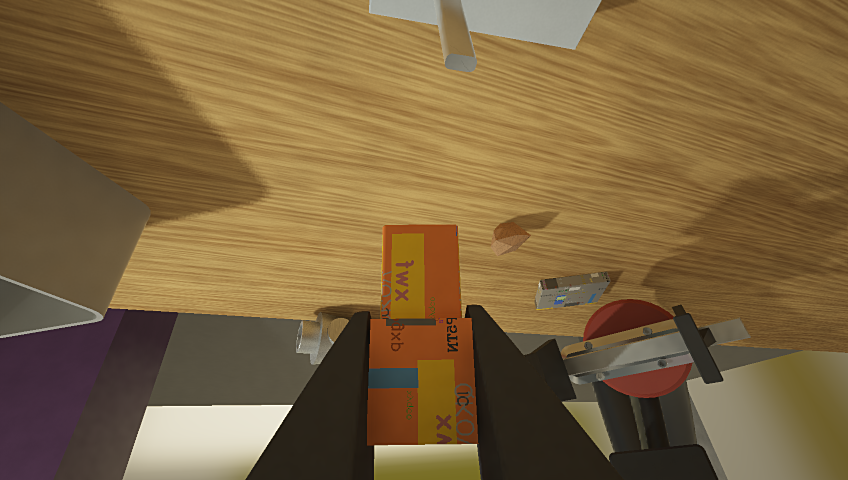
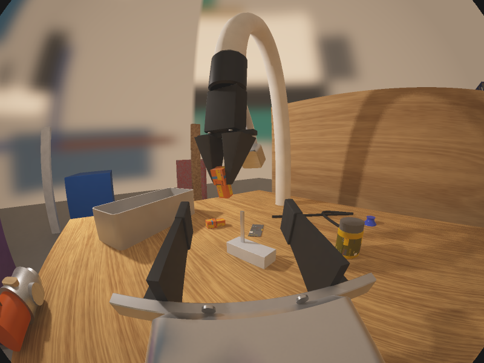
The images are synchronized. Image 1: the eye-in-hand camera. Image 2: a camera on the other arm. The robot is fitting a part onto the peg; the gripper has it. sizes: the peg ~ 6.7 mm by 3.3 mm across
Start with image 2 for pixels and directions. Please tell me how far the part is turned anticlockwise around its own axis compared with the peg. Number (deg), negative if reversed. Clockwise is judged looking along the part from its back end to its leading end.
12

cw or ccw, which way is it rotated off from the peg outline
ccw

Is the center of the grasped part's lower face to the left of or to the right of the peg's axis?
Left

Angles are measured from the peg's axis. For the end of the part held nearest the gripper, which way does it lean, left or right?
left

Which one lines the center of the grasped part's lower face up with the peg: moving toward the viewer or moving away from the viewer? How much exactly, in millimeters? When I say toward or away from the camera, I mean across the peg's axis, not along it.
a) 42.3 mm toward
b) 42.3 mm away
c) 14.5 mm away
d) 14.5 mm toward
c

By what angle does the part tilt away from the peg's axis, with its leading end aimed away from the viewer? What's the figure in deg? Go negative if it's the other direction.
11

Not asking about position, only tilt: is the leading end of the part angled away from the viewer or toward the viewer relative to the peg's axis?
Away
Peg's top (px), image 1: (460, 63)
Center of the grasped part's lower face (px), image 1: (420, 234)
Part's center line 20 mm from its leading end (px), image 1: (421, 325)
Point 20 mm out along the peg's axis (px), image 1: (474, 126)
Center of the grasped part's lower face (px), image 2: (226, 196)
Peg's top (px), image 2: (242, 211)
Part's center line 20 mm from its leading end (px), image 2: (222, 182)
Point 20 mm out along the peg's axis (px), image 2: (242, 197)
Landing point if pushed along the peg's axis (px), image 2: (226, 214)
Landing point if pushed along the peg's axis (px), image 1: (414, 153)

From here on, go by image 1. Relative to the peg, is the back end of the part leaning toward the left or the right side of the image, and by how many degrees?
Toward the left side, 5 degrees

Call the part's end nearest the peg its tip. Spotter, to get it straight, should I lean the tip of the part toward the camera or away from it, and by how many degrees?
Away from the camera, 15°
